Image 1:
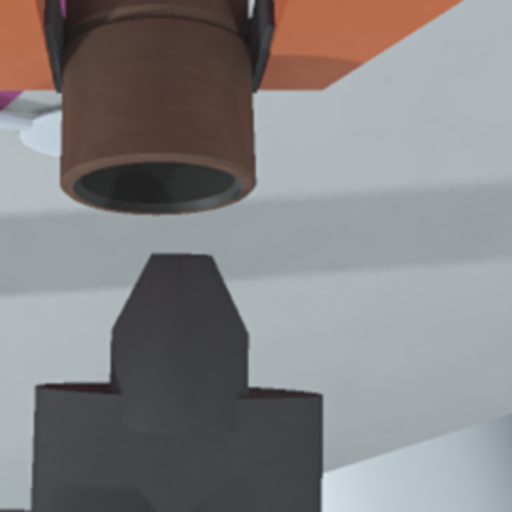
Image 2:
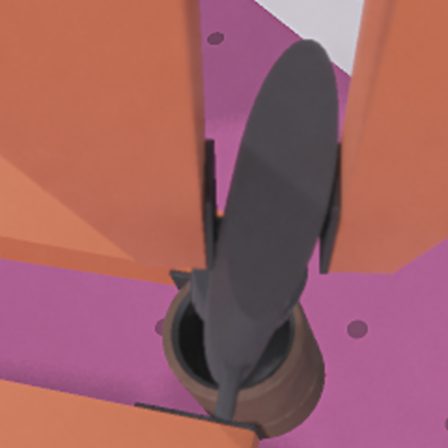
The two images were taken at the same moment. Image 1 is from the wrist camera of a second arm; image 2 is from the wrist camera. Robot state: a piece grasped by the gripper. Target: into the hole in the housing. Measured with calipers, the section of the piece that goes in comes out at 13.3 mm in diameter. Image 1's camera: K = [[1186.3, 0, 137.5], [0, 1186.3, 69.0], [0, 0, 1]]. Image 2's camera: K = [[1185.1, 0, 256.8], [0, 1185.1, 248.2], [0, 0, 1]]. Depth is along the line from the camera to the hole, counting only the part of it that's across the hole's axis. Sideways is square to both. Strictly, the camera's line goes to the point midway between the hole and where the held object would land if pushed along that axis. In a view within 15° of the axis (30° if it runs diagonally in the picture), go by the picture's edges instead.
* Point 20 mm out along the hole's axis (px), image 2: (200, 278)
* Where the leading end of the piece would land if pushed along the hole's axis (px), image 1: (180, 193)
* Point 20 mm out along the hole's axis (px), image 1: (159, 398)
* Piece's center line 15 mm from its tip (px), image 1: (178, 412)
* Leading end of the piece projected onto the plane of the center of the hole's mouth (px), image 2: (247, 315)
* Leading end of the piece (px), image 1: (181, 254)
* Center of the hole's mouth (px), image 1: (158, 189)
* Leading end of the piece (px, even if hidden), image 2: (239, 300)
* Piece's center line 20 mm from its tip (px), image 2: (254, 256)
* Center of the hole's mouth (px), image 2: (232, 330)
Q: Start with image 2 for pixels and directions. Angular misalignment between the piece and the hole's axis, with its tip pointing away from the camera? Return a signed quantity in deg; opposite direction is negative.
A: 12
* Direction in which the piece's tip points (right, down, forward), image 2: [-0.10, 0.29, 0.95]
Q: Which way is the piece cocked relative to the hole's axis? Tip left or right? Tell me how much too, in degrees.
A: 11 deg left
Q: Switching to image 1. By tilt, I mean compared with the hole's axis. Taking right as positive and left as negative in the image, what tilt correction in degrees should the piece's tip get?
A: -2°
